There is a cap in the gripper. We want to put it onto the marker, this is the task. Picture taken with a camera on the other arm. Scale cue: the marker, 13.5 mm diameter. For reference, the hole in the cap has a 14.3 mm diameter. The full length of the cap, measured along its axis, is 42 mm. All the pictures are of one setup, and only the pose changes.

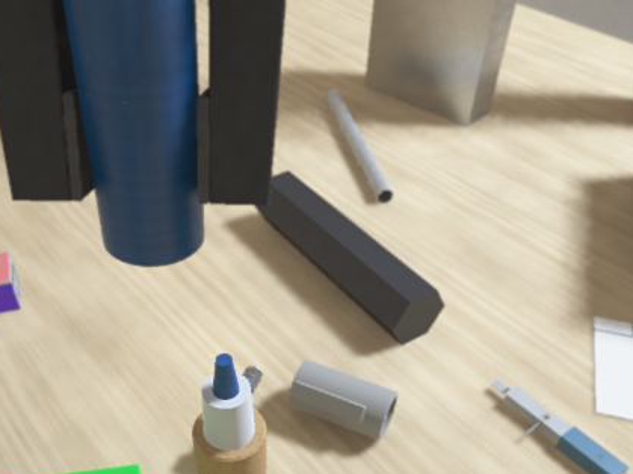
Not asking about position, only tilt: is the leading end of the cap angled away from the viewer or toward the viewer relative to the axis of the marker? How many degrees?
2° toward
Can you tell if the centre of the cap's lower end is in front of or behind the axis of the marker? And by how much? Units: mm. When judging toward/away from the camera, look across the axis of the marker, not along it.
11 mm in front
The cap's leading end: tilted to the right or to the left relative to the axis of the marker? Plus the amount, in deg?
3° left
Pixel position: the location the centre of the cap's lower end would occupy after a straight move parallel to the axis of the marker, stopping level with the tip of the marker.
(179, 400)

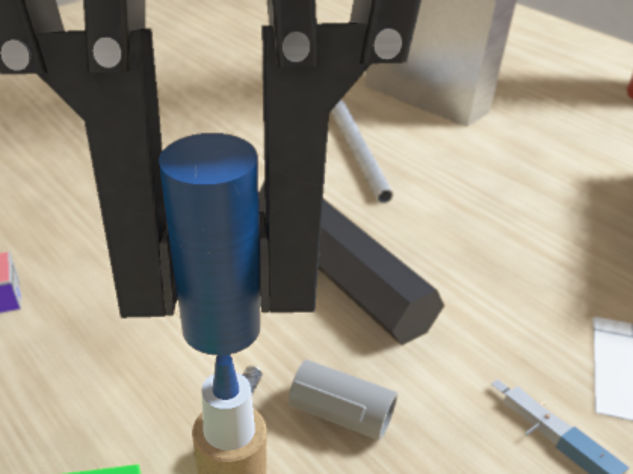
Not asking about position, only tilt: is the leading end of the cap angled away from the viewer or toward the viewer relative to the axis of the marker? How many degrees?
0°
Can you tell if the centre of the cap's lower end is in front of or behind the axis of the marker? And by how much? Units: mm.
0 mm
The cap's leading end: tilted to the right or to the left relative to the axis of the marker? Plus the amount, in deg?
0°
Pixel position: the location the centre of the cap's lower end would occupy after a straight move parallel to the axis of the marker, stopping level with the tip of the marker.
(223, 359)

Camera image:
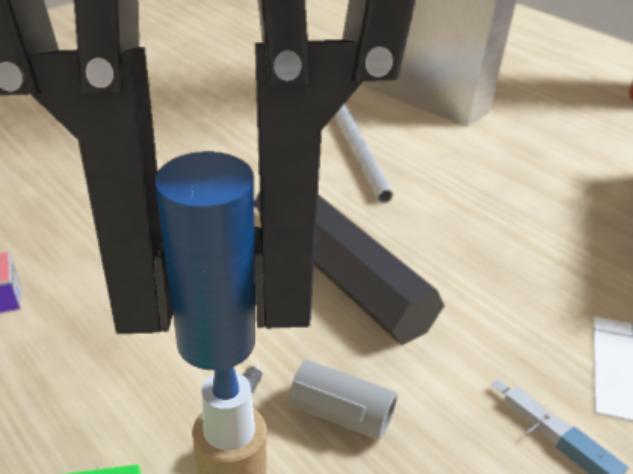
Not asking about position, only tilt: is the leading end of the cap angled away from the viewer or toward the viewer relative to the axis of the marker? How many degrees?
1° away
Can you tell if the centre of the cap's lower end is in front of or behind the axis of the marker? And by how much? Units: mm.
2 mm in front
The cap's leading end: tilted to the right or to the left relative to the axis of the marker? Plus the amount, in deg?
1° left
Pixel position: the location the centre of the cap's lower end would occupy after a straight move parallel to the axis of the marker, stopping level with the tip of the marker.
(217, 365)

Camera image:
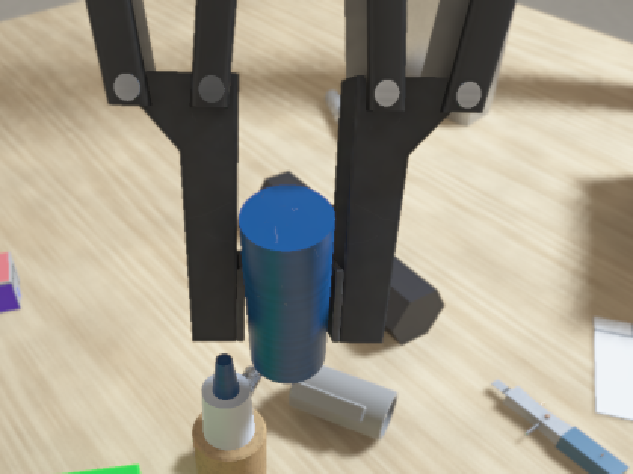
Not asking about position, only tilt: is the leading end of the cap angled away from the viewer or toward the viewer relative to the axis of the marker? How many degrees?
7° away
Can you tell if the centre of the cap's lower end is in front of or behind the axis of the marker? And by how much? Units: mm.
0 mm
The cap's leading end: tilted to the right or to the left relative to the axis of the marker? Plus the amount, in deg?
2° right
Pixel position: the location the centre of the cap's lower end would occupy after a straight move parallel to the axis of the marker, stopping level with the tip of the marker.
(287, 357)

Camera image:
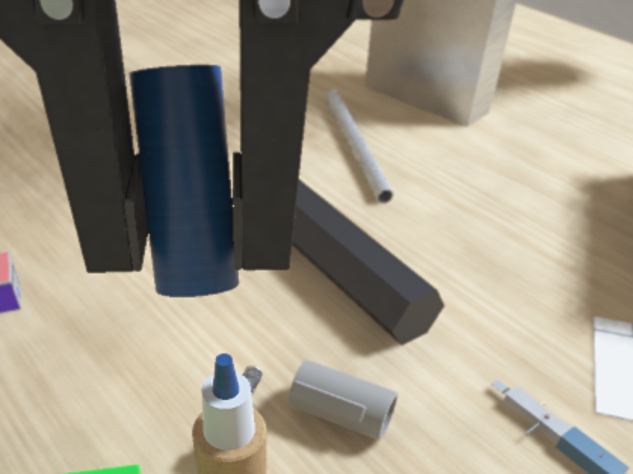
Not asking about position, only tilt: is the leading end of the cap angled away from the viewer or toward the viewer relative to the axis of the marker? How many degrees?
29° toward
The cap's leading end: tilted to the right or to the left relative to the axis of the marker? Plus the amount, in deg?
0°
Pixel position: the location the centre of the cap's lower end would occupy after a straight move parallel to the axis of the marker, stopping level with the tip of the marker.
(205, 360)

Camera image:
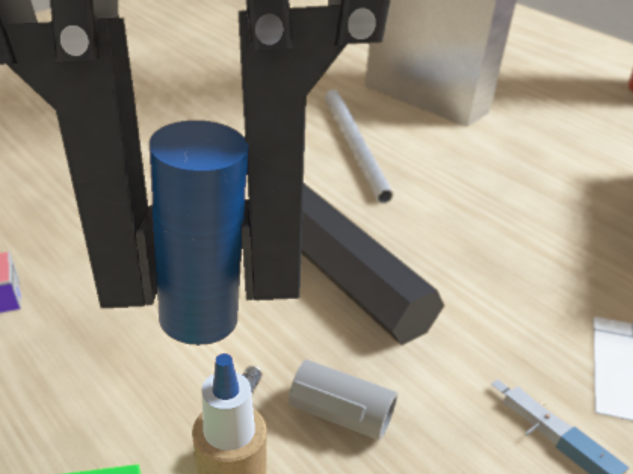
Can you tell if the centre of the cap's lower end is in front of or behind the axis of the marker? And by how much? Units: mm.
2 mm behind
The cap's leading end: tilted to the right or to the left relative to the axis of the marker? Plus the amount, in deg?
5° left
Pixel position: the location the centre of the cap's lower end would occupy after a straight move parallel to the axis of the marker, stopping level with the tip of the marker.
(202, 355)

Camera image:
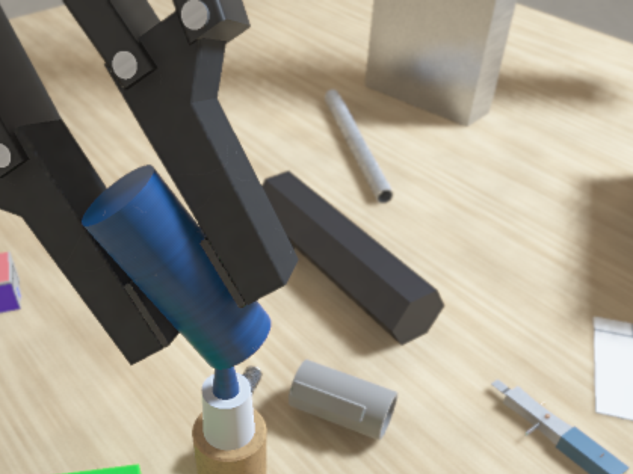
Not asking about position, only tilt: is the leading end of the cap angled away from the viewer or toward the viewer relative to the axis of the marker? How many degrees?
9° toward
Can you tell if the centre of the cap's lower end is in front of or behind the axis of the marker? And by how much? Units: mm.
1 mm in front
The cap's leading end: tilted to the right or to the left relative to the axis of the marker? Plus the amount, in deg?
31° right
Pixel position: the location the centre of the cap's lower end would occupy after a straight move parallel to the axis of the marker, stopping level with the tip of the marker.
(240, 361)

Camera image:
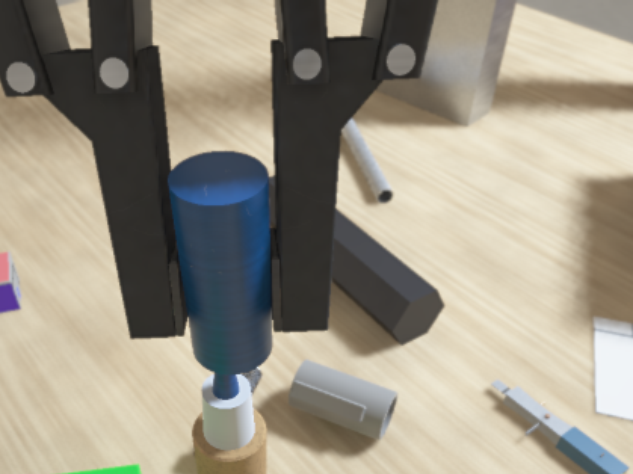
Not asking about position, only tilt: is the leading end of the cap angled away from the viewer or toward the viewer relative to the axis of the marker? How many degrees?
0°
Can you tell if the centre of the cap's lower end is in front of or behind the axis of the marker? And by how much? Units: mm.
5 mm in front
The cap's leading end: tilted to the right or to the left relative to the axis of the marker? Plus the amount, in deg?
1° right
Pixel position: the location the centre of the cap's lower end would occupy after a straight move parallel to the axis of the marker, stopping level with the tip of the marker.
(234, 373)
